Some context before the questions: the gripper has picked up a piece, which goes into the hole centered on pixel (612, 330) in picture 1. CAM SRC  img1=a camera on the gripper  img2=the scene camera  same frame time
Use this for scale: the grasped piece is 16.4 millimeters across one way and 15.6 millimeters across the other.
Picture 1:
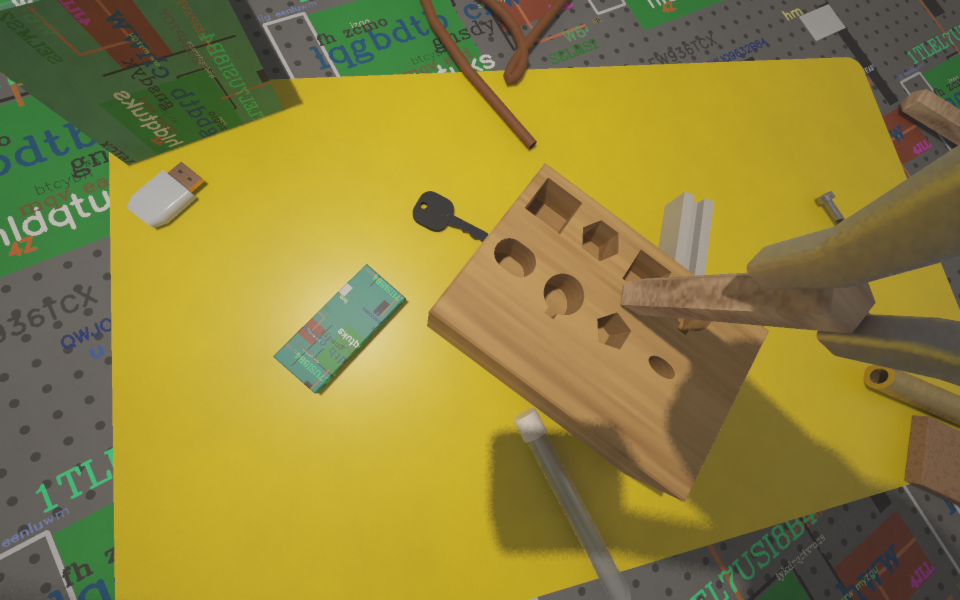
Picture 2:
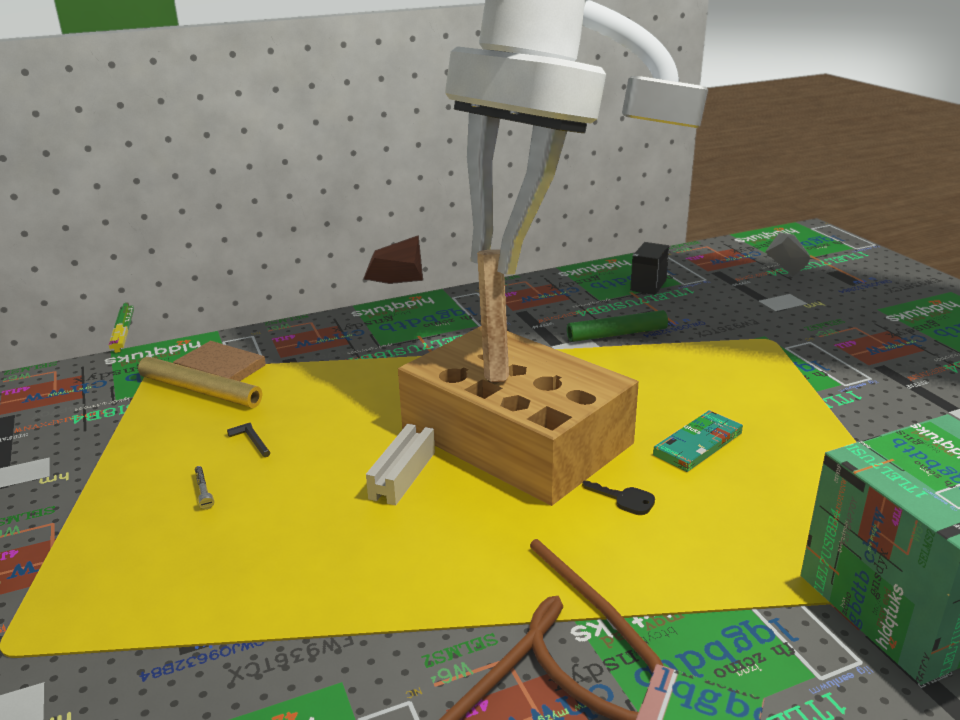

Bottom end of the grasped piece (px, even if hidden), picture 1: [635, 295]
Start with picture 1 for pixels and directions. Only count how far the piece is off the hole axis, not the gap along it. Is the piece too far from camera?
Yes
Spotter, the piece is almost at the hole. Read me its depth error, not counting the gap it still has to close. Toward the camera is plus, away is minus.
-15.2 mm
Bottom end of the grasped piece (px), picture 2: [497, 379]
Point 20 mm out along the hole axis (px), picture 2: [515, 343]
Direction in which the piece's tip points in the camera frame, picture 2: [0.06, 0.96, 0.28]
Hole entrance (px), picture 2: [515, 370]
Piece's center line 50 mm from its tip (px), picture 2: [493, 304]
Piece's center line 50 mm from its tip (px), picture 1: [729, 296]
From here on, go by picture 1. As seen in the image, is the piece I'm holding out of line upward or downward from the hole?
upward
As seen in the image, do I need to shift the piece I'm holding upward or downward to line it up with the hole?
downward
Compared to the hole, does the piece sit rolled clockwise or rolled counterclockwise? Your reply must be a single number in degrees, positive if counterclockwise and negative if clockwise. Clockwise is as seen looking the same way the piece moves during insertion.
-7
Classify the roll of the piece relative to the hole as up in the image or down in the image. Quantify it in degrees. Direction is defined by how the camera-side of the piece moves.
Up, 7 degrees
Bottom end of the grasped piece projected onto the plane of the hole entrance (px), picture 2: [497, 381]
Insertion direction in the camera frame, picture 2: [0.02, 0.88, 0.48]
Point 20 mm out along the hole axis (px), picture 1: [637, 324]
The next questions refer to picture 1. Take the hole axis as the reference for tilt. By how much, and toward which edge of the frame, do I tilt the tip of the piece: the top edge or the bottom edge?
13° toward the bottom edge
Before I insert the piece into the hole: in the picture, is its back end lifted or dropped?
Dropped
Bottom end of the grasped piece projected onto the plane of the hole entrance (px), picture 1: [633, 296]
